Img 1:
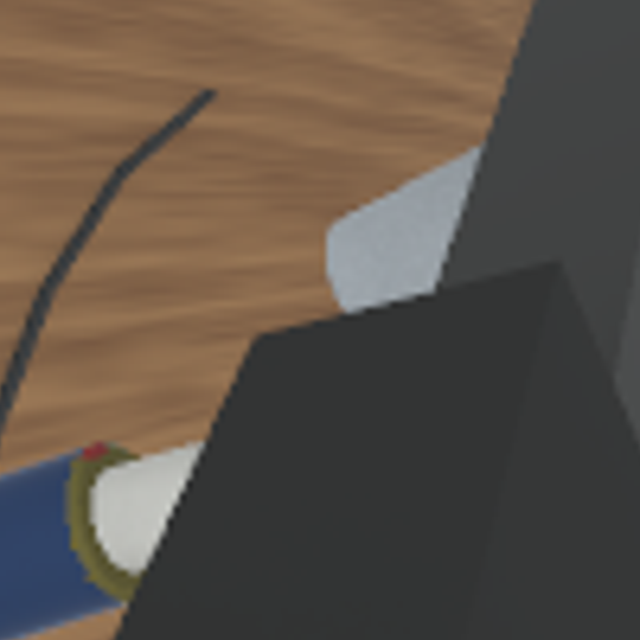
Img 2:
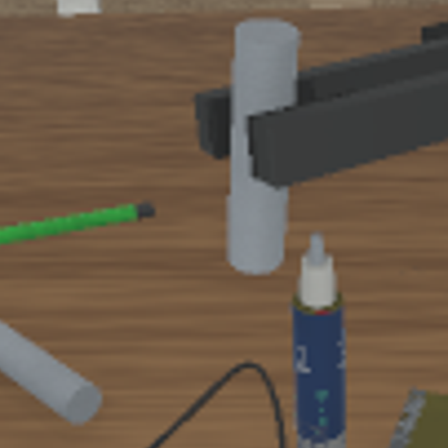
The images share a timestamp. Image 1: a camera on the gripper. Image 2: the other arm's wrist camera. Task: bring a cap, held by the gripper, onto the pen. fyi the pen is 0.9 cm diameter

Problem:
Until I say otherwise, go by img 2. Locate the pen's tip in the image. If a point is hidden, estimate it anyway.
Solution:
(316, 235)

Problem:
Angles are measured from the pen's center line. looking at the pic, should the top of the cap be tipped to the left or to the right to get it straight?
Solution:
left

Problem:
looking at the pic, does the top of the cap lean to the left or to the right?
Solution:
right

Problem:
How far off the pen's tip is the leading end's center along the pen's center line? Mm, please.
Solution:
1.5 mm

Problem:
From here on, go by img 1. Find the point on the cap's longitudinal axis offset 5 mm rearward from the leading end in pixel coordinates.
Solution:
(416, 261)

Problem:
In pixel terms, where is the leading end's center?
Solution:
(371, 285)

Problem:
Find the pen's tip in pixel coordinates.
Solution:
(322, 455)

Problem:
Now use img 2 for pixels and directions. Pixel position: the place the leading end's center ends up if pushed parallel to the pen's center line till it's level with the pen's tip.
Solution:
(255, 263)

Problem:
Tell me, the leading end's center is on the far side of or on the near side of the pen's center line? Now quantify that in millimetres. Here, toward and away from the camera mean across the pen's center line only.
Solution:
near side, 12.8 mm

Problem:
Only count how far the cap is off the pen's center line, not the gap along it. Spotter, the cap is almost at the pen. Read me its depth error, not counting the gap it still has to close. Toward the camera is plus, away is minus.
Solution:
+12.8 mm

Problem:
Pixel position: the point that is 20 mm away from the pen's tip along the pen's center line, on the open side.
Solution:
(314, 161)

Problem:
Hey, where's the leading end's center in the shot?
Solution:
(255, 257)

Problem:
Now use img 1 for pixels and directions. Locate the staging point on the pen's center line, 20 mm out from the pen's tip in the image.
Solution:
(543, 383)

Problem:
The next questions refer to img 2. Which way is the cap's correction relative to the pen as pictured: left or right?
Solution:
Right

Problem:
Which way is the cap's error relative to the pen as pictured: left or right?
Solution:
Left

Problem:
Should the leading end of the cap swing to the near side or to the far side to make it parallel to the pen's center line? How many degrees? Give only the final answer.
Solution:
near side, 8.0°

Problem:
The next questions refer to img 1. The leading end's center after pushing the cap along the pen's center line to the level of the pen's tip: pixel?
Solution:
(356, 290)

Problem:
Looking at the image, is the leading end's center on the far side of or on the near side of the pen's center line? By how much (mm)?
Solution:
far side, 15.1 mm
